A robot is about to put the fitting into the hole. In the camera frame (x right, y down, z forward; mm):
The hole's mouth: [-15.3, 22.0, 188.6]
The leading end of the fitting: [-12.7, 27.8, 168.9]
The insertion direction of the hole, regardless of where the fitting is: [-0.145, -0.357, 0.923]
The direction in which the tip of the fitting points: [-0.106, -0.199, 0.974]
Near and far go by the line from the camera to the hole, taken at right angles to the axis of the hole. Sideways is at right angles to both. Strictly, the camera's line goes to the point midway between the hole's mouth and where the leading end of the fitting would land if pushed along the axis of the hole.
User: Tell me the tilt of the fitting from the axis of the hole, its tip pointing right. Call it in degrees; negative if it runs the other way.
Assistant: 1
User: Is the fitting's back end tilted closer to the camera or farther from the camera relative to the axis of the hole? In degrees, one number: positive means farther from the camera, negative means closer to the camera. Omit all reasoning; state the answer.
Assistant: -10
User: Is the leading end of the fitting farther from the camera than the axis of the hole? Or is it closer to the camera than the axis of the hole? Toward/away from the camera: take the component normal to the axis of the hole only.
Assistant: closer
